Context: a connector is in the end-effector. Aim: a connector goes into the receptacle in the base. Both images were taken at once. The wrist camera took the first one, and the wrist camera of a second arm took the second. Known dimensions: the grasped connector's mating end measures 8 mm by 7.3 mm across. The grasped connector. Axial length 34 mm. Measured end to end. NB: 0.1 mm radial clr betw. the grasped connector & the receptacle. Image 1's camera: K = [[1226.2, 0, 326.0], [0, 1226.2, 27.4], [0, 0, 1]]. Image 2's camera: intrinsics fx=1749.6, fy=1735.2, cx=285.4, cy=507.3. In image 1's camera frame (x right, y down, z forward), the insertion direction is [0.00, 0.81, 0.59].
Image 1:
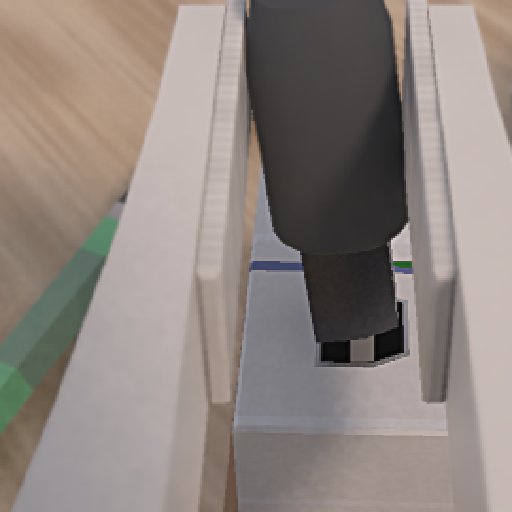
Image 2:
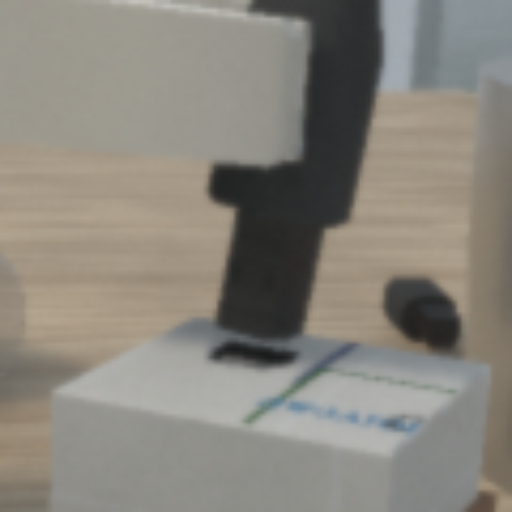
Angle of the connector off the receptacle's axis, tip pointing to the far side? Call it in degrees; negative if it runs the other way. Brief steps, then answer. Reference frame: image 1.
If it were straight, the connector would be seen about 41° from end-on
It's seen about 47° from end-on
Its tail end leans 47 - 41 = 6° to the far side, so its tip points to the near side
Answer: -6
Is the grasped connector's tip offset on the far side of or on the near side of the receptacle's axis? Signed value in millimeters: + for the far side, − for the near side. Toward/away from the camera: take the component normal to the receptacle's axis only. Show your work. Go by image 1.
Image 1: tip at (356, 309), receptacle at (362, 326)
Image 2: tip at (253, 330), receptacle at (251, 355)
Let g be the gap along the axis, d the offset away from image 1's camera, and s the offset to the right in image 1
s ≈ -0.6 mm
In image 1 it looks 1.5 mm out along the axis: 0.65 g + 0.76 d = 1.5
In image 2 it looks 2.5 mm out along the axis: 0.96 g - 0.11 d - 0.26 s = 2.5
Solving: g = 2.4 mm, d = -0.1 mm
Answer: -0.1
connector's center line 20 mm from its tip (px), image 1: (331, 127)
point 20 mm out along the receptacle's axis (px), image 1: (366, 163)
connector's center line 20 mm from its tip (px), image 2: (293, 130)
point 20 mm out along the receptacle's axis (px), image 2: (262, 155)
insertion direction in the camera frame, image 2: [-0.06, 0.93, 0.36]
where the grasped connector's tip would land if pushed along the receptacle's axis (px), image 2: (252, 354)
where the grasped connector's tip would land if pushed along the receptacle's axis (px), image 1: (356, 327)
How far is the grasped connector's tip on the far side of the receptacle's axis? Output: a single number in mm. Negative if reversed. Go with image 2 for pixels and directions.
0.6
